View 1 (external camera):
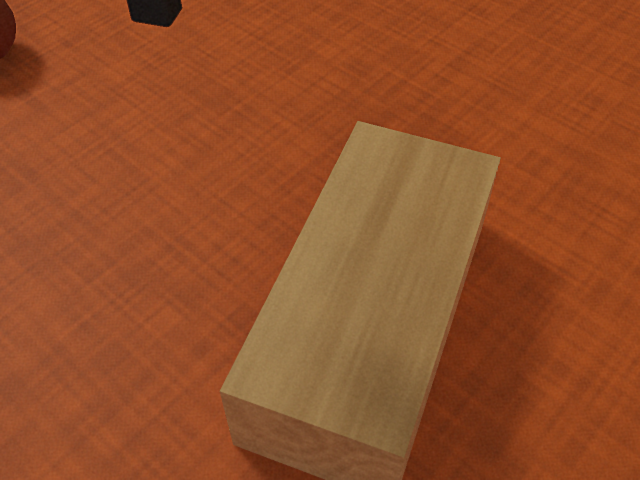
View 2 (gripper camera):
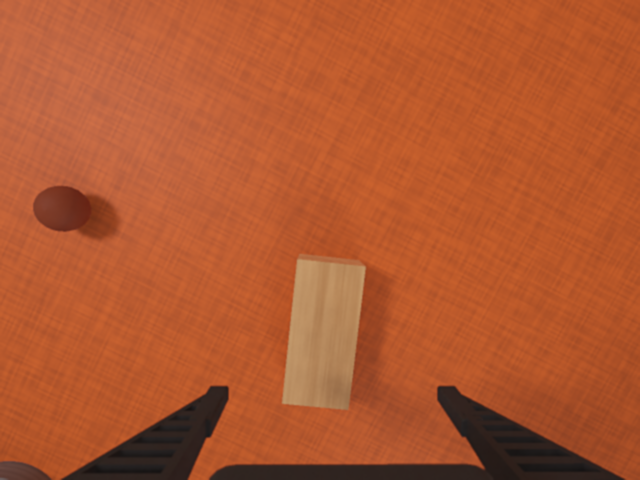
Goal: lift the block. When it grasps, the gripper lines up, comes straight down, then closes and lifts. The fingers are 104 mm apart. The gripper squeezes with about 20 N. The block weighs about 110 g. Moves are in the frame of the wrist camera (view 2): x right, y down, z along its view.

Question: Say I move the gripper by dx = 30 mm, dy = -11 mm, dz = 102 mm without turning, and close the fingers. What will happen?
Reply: A finger hits the block on the way in.

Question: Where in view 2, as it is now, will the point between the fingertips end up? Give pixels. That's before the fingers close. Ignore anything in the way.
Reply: (365, 320)

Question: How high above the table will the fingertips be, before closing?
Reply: 8 mm

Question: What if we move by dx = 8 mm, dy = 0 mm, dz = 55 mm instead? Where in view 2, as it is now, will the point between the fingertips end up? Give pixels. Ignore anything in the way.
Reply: (341, 354)

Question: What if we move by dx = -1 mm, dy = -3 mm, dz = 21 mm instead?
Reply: (330, 370)
